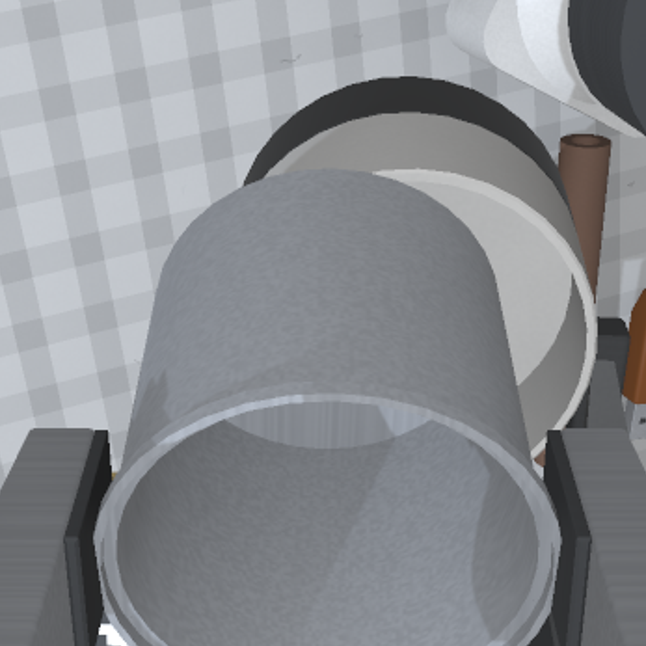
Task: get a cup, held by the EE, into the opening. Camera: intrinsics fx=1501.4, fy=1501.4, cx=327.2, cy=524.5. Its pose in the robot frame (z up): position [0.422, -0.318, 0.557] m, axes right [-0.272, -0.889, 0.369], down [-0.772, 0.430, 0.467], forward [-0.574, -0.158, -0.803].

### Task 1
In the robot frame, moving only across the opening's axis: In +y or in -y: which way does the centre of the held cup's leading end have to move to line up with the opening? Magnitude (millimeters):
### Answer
7.8 mm -y

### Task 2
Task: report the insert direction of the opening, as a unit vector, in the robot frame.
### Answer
[-0.01, -0.40, -0.92]

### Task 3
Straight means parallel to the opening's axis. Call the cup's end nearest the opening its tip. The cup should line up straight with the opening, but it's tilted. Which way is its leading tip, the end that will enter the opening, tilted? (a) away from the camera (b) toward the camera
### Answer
b

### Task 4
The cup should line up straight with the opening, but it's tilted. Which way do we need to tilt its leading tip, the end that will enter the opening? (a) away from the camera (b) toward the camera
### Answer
a

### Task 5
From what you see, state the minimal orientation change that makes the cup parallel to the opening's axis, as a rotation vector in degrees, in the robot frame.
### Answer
[1, 7, -3]

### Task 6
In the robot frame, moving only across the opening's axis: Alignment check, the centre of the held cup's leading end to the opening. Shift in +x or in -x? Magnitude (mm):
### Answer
9.3 mm -x

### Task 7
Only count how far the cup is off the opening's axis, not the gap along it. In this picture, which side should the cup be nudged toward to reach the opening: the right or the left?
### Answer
It should be nudged toward the right.

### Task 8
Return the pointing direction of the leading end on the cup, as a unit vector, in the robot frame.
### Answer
[0.13, -0.41, -0.90]

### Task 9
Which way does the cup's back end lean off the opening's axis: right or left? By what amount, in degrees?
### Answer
1° right

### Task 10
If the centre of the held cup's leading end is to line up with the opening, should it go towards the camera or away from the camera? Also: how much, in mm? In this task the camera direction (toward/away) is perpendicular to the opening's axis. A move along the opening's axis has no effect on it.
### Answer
6.8 mm away

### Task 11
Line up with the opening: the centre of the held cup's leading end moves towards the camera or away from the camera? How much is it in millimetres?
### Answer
6.8 mm away
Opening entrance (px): (406, 350)
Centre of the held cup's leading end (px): (327, 320)
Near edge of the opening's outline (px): (409, 181)
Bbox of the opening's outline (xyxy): [228, 182, 586, 495]
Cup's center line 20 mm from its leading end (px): (327, 416)
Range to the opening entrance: 20.9 cm
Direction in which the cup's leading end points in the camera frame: [0.00, -0.70, 0.72]
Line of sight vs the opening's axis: 30°
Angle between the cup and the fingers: 14°
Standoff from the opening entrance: 3.9 mm
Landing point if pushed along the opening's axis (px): (328, 306)
